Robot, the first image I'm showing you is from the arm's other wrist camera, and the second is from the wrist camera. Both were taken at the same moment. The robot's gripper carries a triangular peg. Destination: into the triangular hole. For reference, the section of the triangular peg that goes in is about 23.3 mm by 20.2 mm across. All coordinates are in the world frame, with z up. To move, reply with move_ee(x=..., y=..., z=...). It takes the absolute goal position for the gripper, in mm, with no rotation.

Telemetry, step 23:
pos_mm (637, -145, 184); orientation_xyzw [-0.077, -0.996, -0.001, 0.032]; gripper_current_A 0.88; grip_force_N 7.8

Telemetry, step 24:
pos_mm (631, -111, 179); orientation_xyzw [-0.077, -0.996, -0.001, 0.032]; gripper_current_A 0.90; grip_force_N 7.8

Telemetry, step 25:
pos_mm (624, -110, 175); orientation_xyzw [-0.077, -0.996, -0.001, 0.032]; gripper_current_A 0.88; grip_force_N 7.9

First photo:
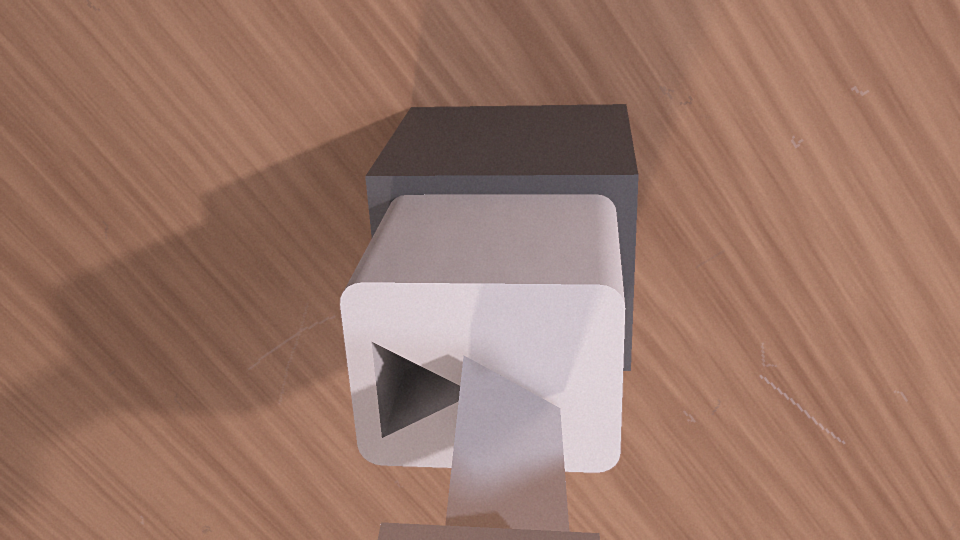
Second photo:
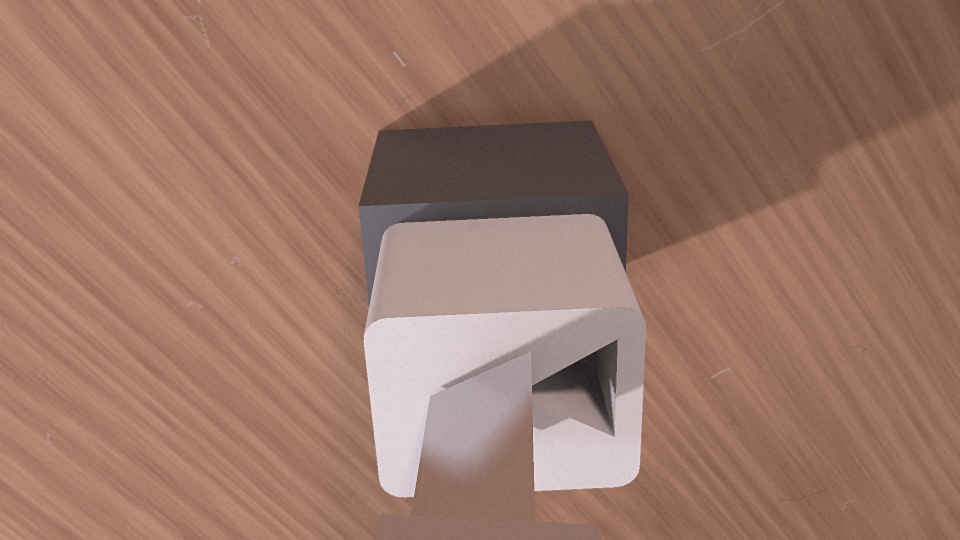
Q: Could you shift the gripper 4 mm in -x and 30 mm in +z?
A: move_ee(x=620, y=-110, z=205)
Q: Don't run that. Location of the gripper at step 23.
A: (637, -145, 184)
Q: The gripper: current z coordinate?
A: 175 mm
